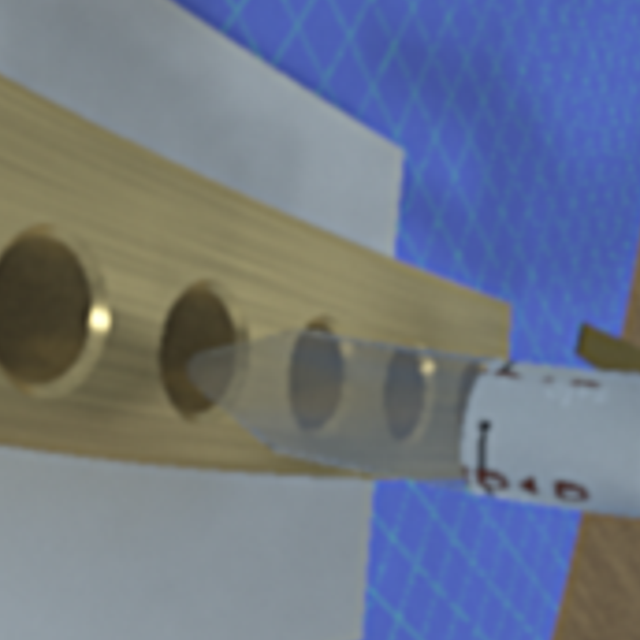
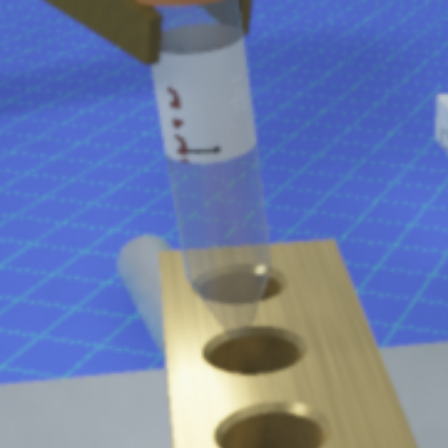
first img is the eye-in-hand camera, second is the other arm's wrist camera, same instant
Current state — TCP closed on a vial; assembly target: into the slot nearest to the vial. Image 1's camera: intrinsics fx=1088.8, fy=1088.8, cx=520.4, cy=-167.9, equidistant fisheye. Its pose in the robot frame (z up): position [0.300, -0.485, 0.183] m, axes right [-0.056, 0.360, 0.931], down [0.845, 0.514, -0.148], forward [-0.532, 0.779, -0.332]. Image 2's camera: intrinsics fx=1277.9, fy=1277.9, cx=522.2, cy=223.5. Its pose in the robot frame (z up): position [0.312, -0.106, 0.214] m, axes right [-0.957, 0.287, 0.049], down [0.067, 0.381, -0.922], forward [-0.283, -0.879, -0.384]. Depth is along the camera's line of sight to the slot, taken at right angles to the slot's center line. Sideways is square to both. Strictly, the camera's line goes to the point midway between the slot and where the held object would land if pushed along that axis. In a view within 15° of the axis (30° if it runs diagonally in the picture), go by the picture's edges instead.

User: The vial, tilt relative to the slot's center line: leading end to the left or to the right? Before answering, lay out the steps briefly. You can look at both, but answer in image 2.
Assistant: Leading end at (238, 333)
50 mm back along its center line: (207, 118)
If it were straight, that would be at (229, 111)
The difference has a component of 22.2 px to the left
At about 5.18 px/mm, that's 22.2 / 5.18 = 4.3 mm
Its back end leans asin(4.3 / 50) = 5° that way, so its leading end points to the right
=> Right
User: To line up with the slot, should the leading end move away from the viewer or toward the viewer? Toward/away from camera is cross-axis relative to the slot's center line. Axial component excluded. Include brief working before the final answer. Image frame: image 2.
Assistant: Image 2: leading end at (238, 333), slot at (254, 349)
Image 1: leading end at (196, 368), slot at (206, 352)
Let g be the gap along the axis, d the offset away from image 2's camera, and s the offset to the right in image 2
s ≈ -3.2 mm
In image 2 it looks 3.7 mm out along the axis: 0.88 g + 0.47 d = 3.7
In image 1 it looks -1.3 mm out along the axis: 0.8 g - 0.6 d + 0.09 s = -1.3
Solving: g = 1.9 mm, d = 4.3 mm
=> Toward
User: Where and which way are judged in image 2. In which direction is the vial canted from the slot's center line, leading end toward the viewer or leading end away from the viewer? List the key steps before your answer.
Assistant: Leading end at (238, 333)
50 mm back along its center line: (207, 118)
If it were straight, that would be at (229, 111)
The difference has a component of 5.2 px toward the viewer
At about 1.56 px/mm, that's 5.2 / 1.56 = 3.3 mm
Its back end leans asin(3.3 / 50) = 4° that way, so its leading end points away from the viewer
=> Away
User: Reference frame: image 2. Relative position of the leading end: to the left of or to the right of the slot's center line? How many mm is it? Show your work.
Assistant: Leading end at (238, 333), slot at (254, 349)
Gap along the axis ≈ 1.9 mm
Pushed straight in, it lands at (238, 341)
Its miss has a component of 15.3 px to the left
Scale that way ≈ 4.78 px/mm
Offset = 15.3 / 4.78 = 3.2 mm
=> Left, 3.2 mm
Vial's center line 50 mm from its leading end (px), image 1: (532, 433)
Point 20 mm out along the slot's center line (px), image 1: (322, 364)
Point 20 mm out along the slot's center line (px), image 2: (251, 264)
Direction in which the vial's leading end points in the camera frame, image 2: [0.02, 0.89, 0.46]
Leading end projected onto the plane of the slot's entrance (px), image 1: (186, 367)
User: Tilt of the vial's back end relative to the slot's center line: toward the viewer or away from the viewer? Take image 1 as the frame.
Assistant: Away
